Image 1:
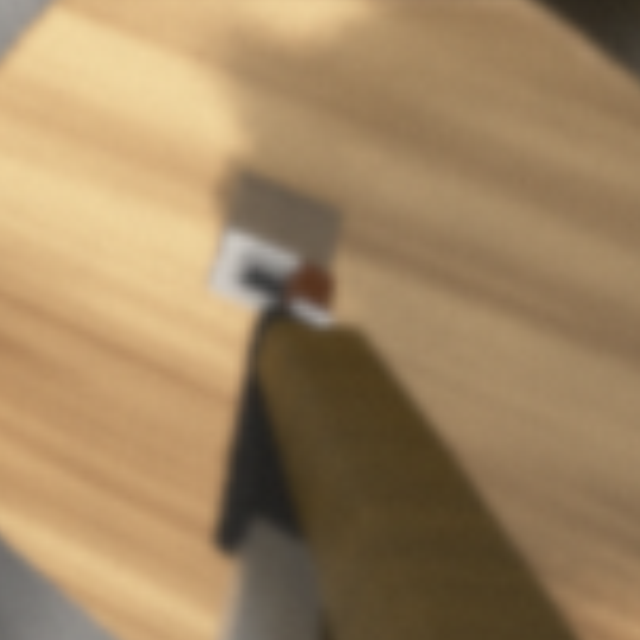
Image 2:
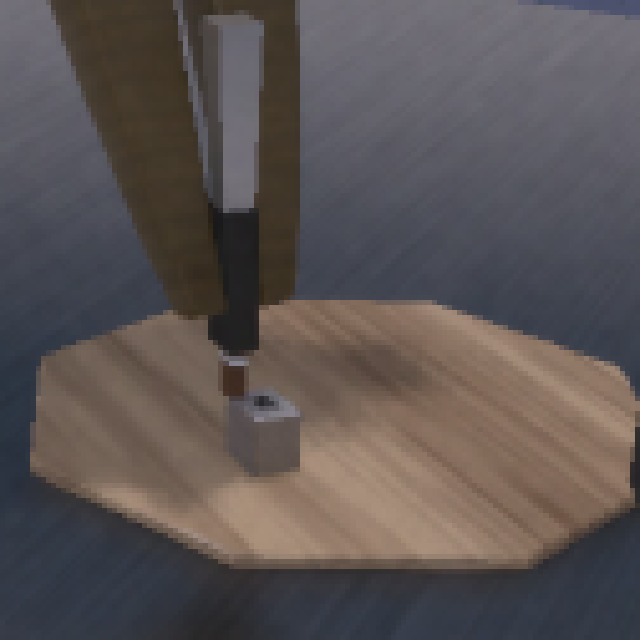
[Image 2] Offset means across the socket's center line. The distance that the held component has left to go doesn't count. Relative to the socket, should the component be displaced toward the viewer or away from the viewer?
Toward the viewer
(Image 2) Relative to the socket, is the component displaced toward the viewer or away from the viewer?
Away from the viewer
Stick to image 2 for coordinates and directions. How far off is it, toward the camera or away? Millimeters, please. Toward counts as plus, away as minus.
-1.5 mm
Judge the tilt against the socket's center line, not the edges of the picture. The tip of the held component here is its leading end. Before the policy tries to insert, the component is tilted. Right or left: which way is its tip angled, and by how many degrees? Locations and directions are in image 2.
Right, 2.2 degrees
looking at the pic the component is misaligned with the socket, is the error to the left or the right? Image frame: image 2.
to the left
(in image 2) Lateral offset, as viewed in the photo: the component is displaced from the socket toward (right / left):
Left
